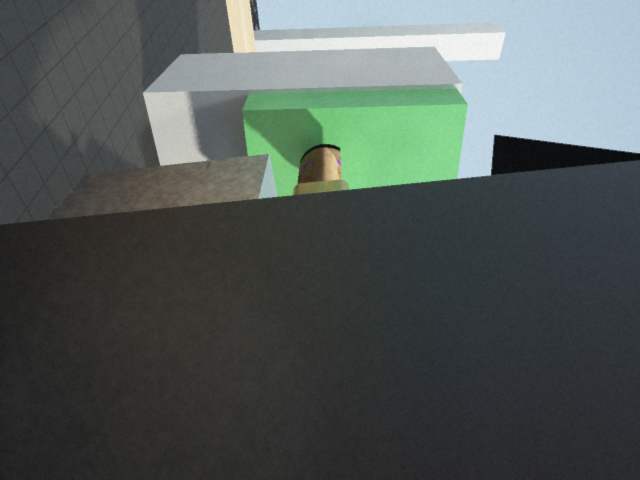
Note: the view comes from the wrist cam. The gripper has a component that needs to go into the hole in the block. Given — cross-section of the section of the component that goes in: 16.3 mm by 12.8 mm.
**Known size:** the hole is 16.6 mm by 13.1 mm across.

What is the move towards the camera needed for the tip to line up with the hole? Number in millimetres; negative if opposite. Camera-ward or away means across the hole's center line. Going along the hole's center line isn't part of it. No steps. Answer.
-0.9
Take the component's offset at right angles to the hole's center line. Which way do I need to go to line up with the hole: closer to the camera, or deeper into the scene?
Deeper into the scene.
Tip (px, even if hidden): [325, 170]
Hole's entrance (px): [325, 168]
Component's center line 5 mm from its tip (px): [325, 178]
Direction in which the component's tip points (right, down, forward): [0.02, -0.56, 0.83]
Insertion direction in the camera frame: [0.02, -0.56, 0.83]
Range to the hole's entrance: 15.2 cm
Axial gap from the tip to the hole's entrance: 3.6 mm
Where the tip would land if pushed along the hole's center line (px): [325, 165]
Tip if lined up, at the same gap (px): [325, 173]
